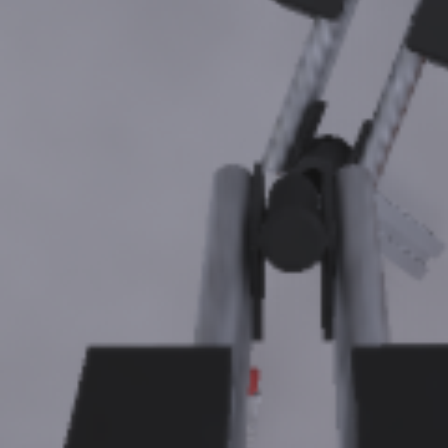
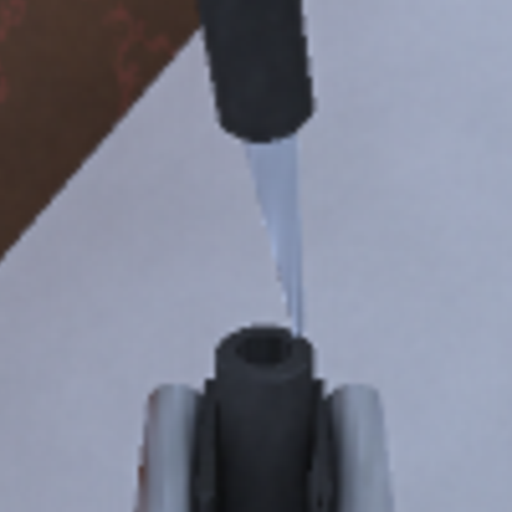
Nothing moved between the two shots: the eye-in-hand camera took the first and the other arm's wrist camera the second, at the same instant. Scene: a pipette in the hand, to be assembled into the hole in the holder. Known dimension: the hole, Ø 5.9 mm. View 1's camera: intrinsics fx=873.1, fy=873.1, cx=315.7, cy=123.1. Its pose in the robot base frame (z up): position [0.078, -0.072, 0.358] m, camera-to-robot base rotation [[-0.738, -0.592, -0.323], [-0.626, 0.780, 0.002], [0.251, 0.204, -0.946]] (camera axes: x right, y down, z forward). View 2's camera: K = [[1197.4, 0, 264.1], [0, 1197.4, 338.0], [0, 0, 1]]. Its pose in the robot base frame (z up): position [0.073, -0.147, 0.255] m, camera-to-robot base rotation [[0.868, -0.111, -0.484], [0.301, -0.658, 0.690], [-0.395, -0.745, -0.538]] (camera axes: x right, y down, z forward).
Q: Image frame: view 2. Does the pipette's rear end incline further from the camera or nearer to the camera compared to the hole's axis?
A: Nearer
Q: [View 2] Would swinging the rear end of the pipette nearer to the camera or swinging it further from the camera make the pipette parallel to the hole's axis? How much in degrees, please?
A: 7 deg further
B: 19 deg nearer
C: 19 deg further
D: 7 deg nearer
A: A
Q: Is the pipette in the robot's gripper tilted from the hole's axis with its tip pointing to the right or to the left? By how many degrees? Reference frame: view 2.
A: 8 deg right
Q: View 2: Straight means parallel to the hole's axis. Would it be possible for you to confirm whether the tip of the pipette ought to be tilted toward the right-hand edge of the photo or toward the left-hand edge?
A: It ought to be tilted toward the left-hand edge.
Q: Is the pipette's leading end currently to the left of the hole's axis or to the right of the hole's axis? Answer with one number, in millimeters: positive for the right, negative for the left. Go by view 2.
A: +3.6
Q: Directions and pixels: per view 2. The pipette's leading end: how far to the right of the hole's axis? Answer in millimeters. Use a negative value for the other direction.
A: +3.6
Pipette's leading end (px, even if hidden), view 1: (293, 181)
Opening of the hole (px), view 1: (312, 181)
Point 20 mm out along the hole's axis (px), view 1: (296, 200)
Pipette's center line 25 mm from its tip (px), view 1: (293, 197)
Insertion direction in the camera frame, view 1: [0.14, -0.11, 0.98]
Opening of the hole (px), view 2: (264, 350)
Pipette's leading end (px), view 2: (299, 331)
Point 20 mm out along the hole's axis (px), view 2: (264, 175)
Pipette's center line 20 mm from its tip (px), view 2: (274, 168)
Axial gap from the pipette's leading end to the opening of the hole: 1.6 mm
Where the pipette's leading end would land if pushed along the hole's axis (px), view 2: (299, 344)
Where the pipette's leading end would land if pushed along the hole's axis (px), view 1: (294, 179)
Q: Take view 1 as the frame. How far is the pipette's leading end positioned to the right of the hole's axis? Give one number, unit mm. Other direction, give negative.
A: -3.8
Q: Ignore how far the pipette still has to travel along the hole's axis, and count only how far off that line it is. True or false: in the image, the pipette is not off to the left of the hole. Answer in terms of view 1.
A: False
